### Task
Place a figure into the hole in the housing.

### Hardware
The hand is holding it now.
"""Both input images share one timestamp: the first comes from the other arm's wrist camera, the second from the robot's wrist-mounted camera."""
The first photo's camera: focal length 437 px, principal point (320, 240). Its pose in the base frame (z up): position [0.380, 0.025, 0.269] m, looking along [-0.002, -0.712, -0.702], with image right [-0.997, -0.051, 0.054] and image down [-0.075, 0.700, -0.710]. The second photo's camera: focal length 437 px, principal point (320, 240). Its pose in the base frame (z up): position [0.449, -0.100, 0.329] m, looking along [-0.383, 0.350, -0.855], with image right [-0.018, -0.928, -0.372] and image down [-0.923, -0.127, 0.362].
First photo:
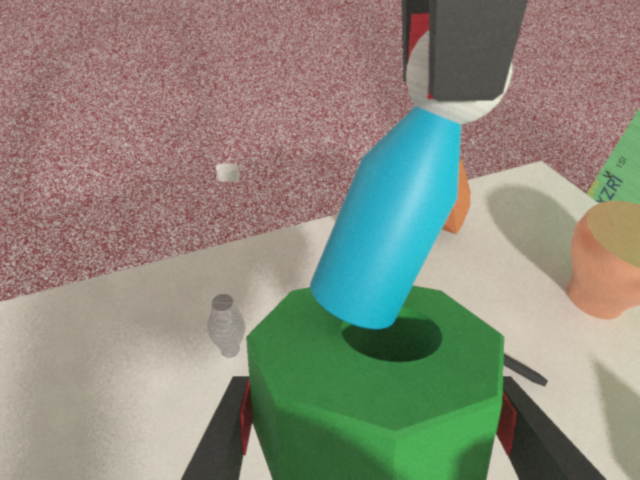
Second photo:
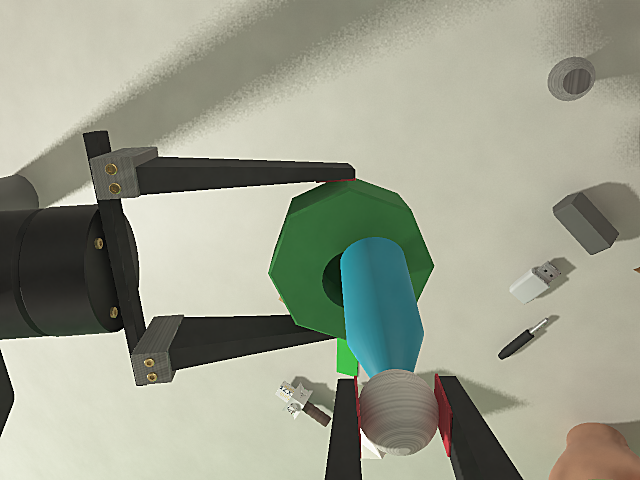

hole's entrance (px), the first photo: (390, 330)
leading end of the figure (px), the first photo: (352, 300)
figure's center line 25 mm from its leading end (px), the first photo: (385, 227)
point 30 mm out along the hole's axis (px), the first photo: (397, 234)
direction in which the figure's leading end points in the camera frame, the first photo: [-0.35, 0.87, 0.36]
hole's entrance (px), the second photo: (354, 280)
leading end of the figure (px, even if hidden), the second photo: (372, 261)
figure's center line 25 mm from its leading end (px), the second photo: (379, 305)
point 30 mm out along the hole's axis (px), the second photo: (361, 311)
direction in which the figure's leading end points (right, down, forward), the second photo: [-0.02, -0.63, 0.78]
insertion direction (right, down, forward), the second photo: [-0.01, -0.32, 0.95]
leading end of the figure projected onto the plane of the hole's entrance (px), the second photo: (370, 256)
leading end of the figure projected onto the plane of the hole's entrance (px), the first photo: (351, 316)
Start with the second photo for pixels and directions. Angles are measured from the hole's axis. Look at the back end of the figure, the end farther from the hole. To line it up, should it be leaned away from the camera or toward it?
Toward it
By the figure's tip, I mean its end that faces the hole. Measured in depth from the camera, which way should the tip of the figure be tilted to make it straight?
Away from the camera
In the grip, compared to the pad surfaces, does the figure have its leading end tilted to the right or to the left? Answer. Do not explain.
left
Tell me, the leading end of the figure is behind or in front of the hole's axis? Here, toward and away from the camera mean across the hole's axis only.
in front
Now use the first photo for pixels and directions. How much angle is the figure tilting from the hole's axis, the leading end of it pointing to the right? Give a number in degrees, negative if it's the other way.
-20
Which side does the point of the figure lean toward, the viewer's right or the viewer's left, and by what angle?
The viewer's left, 20°
